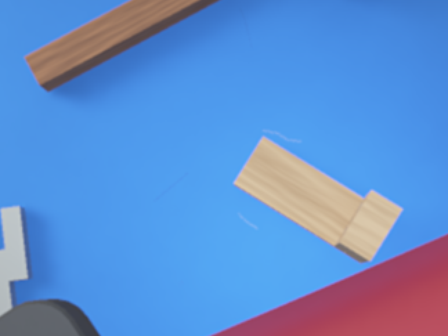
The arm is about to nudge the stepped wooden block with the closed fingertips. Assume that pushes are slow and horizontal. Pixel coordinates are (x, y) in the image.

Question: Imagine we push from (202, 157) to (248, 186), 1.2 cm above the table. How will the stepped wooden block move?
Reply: It slides along with almost no turn.
